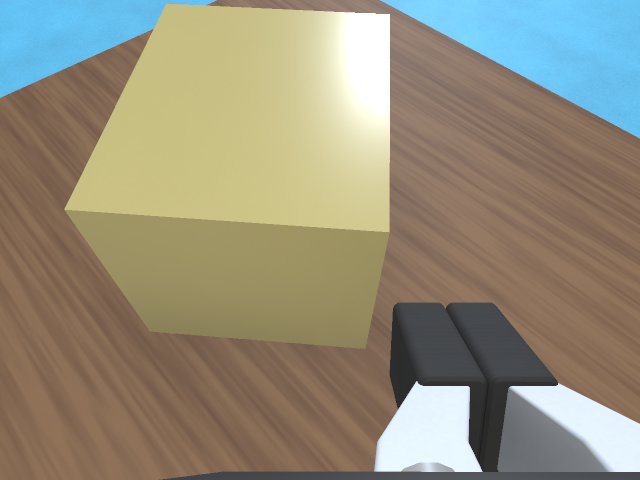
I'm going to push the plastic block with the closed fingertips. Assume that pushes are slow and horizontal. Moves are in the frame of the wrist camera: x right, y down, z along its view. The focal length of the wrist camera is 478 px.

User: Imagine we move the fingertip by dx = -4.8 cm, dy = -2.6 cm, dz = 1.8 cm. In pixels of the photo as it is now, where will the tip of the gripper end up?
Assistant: (218, 212)

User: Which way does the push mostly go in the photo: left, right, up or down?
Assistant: left

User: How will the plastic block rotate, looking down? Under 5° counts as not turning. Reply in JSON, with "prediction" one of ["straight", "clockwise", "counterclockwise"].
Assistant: {"prediction": "clockwise"}

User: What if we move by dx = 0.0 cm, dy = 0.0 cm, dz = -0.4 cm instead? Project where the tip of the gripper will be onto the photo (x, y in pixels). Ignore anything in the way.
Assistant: (446, 347)

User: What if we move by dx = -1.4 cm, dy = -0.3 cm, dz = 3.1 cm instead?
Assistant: (358, 305)
